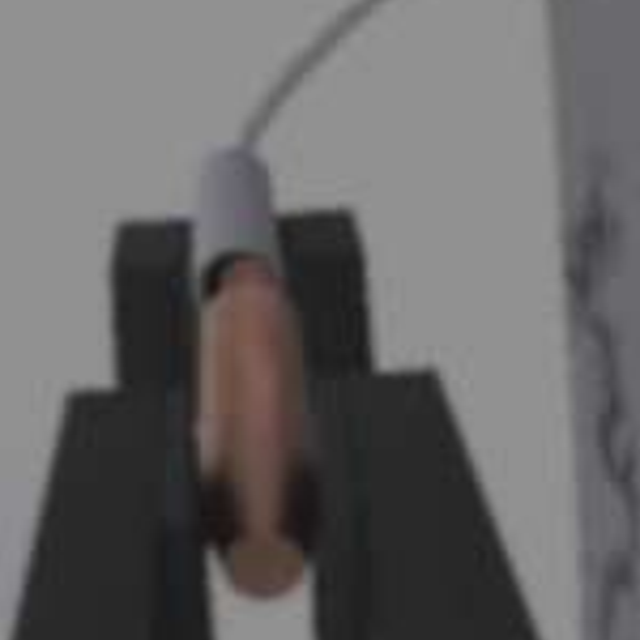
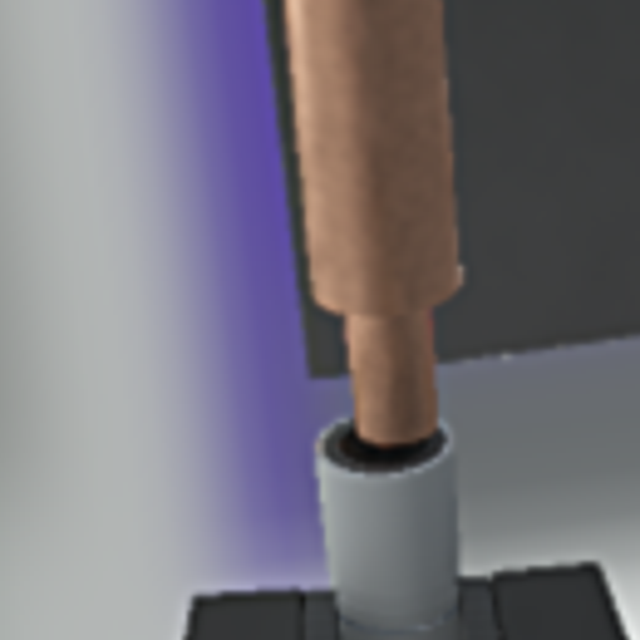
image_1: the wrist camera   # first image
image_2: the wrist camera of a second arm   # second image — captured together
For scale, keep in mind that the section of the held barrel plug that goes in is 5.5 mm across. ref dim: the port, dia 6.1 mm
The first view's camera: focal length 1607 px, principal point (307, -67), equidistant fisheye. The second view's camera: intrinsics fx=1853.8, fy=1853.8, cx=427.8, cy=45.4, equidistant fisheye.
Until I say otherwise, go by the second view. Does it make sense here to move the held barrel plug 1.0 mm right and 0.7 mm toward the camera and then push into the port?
No. That move goes the wrong way. Shift the held barrel plug 1.0 mm left and 0.7 mm toward the camera. Then push it straight in.

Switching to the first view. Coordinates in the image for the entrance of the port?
(238, 286)

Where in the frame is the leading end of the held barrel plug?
(247, 280)

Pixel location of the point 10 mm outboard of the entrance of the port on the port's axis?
(240, 330)

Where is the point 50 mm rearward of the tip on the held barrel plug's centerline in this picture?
(263, 560)

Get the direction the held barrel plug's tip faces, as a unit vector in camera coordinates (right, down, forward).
[-0.06, -0.22, 0.97]

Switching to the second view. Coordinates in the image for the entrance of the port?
(384, 442)

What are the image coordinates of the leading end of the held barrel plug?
(398, 433)

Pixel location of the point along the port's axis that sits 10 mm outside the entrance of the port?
(373, 306)

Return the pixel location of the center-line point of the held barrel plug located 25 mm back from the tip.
(369, 76)

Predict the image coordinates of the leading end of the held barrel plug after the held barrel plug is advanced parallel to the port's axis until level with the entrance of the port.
(398, 435)

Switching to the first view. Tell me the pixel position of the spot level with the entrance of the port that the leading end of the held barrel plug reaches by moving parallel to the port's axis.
(247, 279)

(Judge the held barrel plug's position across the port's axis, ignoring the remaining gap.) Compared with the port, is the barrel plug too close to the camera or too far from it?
Too close

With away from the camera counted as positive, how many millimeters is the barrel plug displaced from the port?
-0.7 mm
